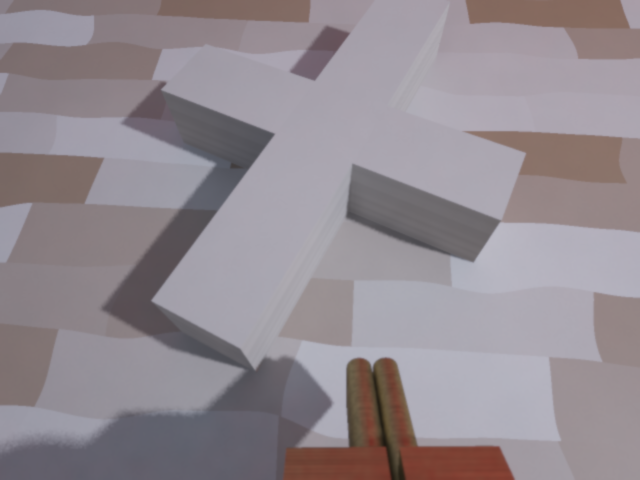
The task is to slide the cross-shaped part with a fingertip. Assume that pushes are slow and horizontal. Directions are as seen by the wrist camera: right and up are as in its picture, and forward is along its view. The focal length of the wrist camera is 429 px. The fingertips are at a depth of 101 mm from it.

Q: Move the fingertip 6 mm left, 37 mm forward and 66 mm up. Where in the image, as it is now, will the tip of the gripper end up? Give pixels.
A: (337, 140)

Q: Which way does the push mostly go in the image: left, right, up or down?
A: up

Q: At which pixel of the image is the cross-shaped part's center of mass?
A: (332, 147)

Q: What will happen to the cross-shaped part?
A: It slides along with almost no turn.
